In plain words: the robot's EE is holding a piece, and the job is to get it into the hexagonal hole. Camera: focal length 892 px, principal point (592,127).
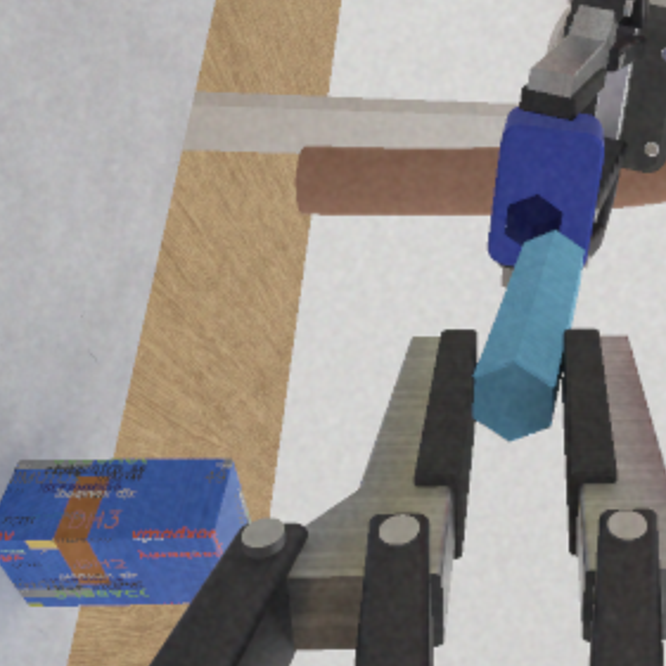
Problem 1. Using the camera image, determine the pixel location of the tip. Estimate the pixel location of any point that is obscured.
(552,261)
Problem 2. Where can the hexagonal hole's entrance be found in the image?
(533,223)
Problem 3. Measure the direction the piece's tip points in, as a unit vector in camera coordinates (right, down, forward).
[0.07, -0.26, 0.96]
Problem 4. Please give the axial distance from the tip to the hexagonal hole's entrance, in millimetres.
22
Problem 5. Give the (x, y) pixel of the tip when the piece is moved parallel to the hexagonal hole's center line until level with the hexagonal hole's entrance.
(555,218)
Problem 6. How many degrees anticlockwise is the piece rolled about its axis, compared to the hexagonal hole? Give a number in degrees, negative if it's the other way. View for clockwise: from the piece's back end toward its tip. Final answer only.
3
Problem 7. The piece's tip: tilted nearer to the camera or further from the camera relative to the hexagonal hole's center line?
further
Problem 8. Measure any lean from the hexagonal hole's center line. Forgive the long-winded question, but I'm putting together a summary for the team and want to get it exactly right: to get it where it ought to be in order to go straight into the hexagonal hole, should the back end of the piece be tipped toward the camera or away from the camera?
Away
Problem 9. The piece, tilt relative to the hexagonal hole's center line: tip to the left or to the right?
right
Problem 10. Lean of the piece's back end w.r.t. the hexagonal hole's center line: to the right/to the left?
left
